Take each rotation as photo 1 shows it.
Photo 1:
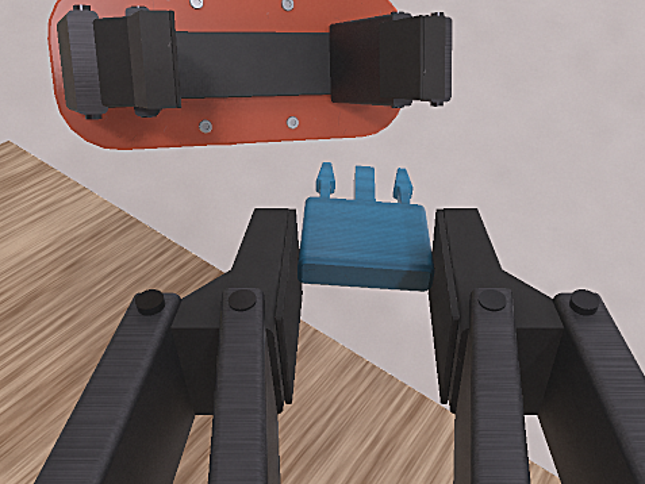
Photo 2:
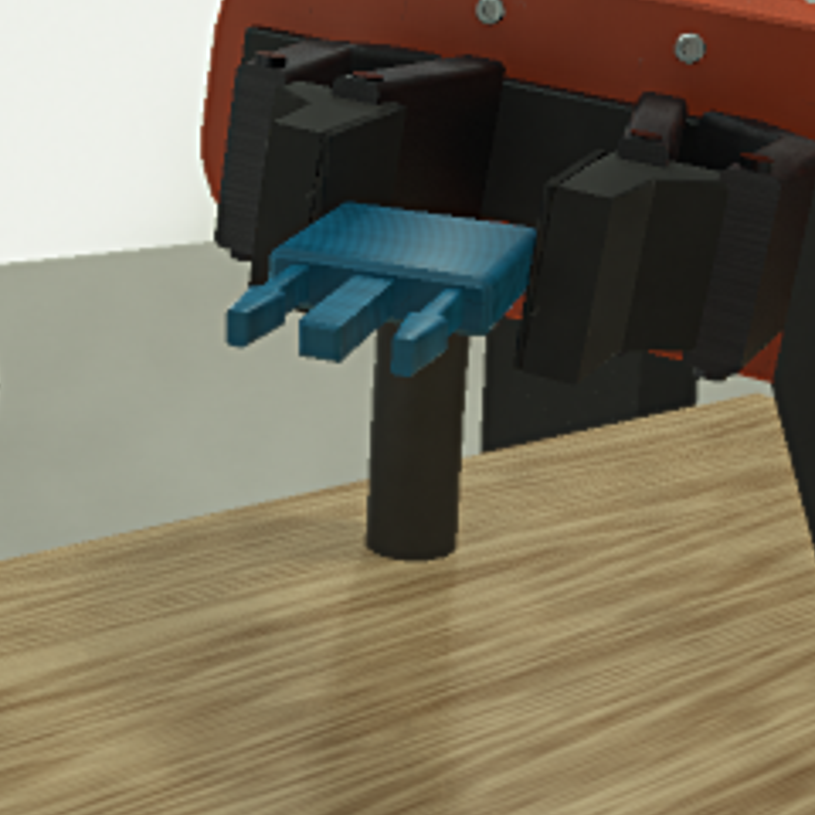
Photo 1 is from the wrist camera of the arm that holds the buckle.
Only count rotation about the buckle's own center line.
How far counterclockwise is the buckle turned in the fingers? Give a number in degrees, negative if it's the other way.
-5.3
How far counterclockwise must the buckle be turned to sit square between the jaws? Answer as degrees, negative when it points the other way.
5.3
